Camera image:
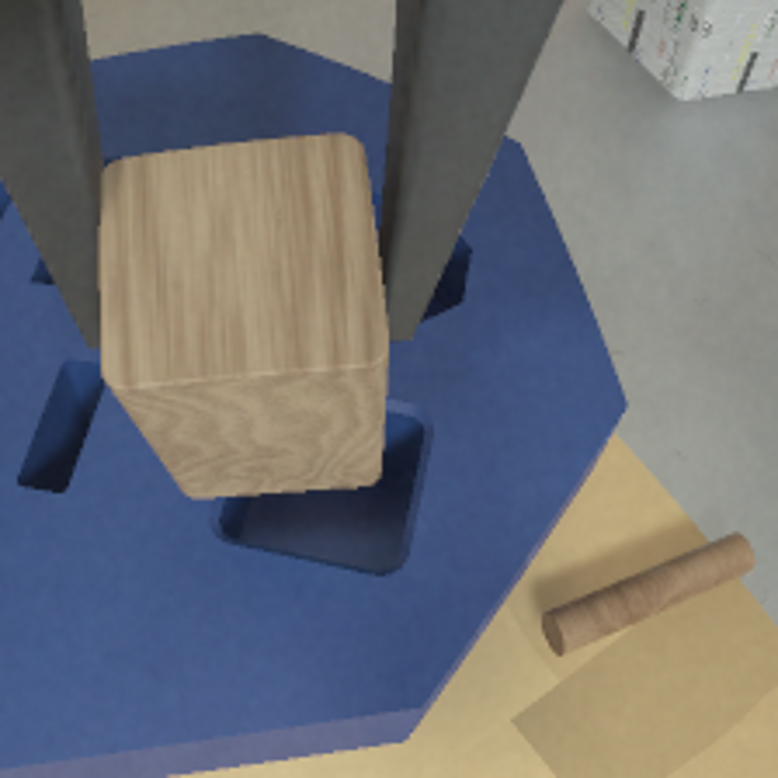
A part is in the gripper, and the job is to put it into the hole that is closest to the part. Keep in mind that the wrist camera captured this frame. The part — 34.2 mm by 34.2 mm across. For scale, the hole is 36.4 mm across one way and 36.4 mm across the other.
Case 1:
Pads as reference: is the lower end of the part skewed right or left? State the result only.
right
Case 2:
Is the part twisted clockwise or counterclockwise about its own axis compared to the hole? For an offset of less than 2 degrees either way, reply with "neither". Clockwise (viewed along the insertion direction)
counterclockwise
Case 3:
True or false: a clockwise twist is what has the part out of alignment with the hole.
False
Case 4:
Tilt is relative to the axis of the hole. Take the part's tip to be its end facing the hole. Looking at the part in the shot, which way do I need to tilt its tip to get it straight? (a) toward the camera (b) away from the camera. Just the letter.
a
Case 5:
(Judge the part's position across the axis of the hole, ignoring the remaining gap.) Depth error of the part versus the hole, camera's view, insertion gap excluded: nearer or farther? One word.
nearer
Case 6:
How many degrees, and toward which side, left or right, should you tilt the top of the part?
3 degrees, right
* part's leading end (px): (274, 398)
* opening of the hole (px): (324, 470)
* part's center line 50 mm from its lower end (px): (237, 257)
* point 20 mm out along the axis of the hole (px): (325, 419)
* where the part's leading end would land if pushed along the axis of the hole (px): (280, 479)
